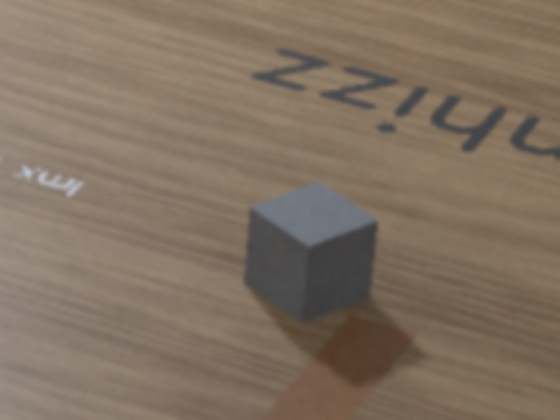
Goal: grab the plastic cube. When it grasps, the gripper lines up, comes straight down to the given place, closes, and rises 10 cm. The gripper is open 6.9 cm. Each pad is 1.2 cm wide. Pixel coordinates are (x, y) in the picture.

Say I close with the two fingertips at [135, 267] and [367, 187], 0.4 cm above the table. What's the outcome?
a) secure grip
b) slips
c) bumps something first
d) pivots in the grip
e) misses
e
